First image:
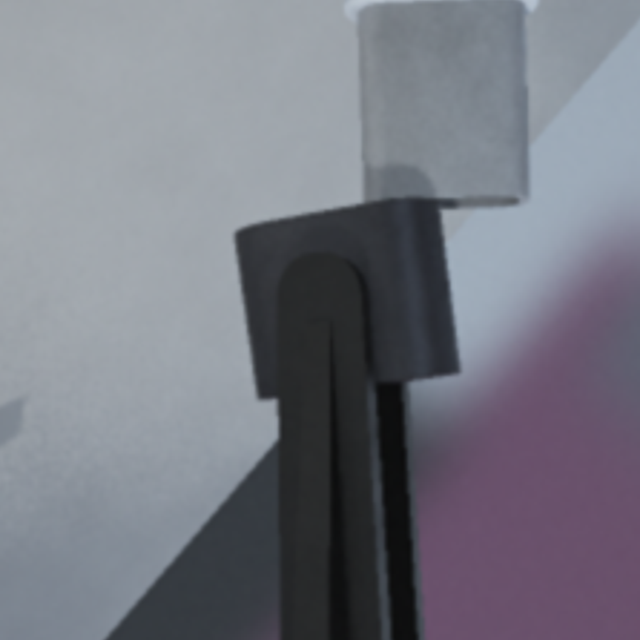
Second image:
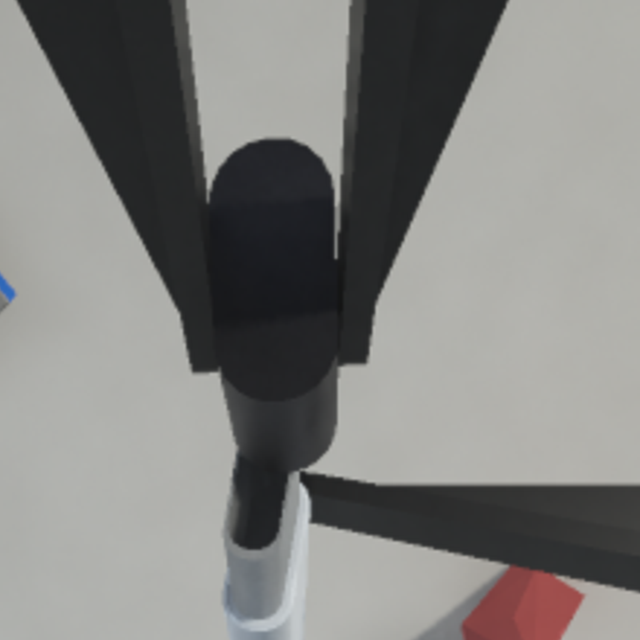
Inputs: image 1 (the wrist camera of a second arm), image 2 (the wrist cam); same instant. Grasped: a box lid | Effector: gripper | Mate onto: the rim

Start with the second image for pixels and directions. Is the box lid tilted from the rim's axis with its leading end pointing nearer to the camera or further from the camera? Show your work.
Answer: Leading end at (282, 364)
20 mm back along its center line: (274, 276)
If it were straight, that would be at (281, 258)
The difference has a component of 17.0 px nearer to the camera
At about 9.4 px/mm, that's 17.0 / 9.4 = 1.8 mm
Its tail end leans asin(1.8 / 20) = 5° that way, so its leading end points further from the camera
Answer: Further
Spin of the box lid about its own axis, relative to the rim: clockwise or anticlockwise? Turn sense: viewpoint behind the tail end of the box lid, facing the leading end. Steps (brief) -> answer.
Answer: Across its leading end, its midline runs from (229, 368) to (335, 360)
Matched to the rim, that would run from (230, 357) to (335, 371)
So it's rolled about 12° anticlockwise
Answer: Anticlockwise
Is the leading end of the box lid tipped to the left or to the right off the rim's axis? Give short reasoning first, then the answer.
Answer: Leading end at (282, 364)
20 mm back along its center line: (274, 276)
If it were straight, that would be at (281, 258)
The difference has a component of 7.7 px to the left
At about 9.46 px/mm, that's 7.7 / 9.46 = 0.8 mm
Its tail end leans asin(0.8 / 20) = 2° that way, so its leading end points to the right
Answer: Right
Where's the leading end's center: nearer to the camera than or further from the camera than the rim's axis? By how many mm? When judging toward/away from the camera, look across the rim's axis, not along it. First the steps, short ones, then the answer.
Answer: The second image: leading end at (282, 364), rim at (261, 478)
The first image: leading end at (335, 218), rim at (446, 203)
Let g be the gap along the axis, d the offset away from the second image's camera, and s the offset to the right in the second image
s ≈ 3.1 mm
In the second image it looks 12.8 mm out along the axis: 0.42 g + 0.91 d - 0.02 s = 12.8
In the first image it looks 1.3 mm out along the axis: 0.98 g + 0.04 d - 0.2 s = 1.3
Solving: g = 1.4 mm, d = 13.5 mm
Answer: 13.5 mm further
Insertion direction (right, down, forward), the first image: [-0.03, -1.00, -0.07]
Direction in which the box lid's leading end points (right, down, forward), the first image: [-0.13, -0.99, -0.09]
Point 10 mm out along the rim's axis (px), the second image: (259, 439)
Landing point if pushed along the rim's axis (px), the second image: (282, 370)
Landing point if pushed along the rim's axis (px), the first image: (335, 207)
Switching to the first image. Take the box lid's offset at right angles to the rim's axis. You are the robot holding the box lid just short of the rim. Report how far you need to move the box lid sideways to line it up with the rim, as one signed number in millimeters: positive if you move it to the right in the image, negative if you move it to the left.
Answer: +13.8 mm
